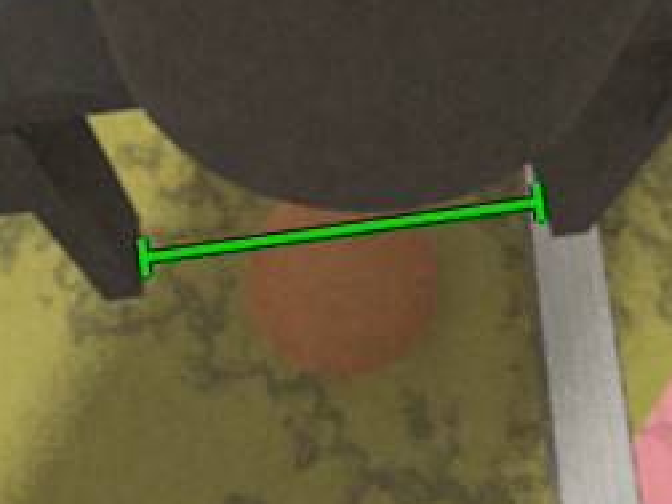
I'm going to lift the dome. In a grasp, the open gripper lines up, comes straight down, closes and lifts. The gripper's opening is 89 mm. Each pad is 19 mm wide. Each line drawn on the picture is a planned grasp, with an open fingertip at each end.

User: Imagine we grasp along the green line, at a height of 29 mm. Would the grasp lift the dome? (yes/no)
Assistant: no
